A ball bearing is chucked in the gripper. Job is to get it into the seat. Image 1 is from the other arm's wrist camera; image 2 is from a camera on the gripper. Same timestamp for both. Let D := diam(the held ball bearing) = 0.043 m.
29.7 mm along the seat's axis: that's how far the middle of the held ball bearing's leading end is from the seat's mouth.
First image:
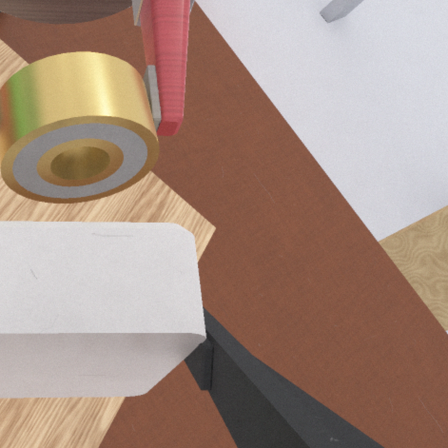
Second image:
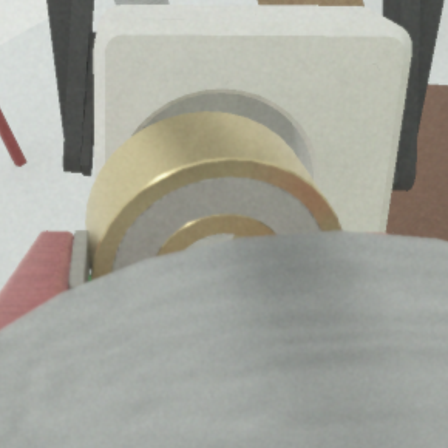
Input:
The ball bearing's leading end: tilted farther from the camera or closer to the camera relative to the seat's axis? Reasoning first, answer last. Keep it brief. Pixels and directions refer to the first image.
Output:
Leading end at (80, 163)
20 mm back along its center line: (70, 104)
If it were straight, that would be at (77, 101)
The difference has a component of 2.7 px farther from the camera
At about 1.97 px/mm, that's 2.7 / 1.97 = 1.4 mm
Its rear end leans asin(1.4 / 20) = 4° that way, so its leading end points closer to the camera
So: Closer
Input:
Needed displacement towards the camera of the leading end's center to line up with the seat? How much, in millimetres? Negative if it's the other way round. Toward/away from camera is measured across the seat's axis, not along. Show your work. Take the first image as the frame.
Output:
The first image: leading end at (80, 163), seat at (56, 275)
The second image: leading end at (198, 218), seat at (216, 189)
Let g be the gap along the axis, d the offset away from the first image's camera, and s the offset to the right in the first image
s ≈ 7.3 mm
In the first image it looks 29.7 mm out along the axis: 0.95 g - 0.33 d + 0.01 s = 29.7
In the second image it looks 4.4 mm out along the axis: 0.38 g + 0.85 d - 0.37 s = 4.4
Solving: g = 29.5 mm, d = -4.8 mm
So: -4.8
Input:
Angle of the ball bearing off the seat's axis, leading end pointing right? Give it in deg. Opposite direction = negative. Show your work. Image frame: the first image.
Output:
Leading end at (80, 163)
20 mm back along its center line: (70, 104)
If it were straight, that would be at (77, 101)
The difference has a component of 7.3 px left
At about 3.54 px/mm, that's 7.3 / 3.54 = 2.1 mm
Its rear end leans asin(2.1 / 20) = 6° that way, so its leading end points right
So: +6
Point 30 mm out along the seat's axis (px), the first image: (53, 172)
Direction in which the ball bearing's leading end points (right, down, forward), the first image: [0.12, 0.87, -0.49]
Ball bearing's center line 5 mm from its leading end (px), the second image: (203, 231)
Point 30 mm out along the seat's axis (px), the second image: (233, 246)
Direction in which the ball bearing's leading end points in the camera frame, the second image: [-0.09, -0.47, 0.88]
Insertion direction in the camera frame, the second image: [0.00, -0.40, 0.92]
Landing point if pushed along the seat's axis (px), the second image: (187, 165)
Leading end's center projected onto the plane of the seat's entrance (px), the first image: (84, 268)
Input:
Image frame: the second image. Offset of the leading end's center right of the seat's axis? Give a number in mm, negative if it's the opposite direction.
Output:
-5.0
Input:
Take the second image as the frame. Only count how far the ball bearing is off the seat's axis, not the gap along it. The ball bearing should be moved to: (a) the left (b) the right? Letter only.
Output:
b
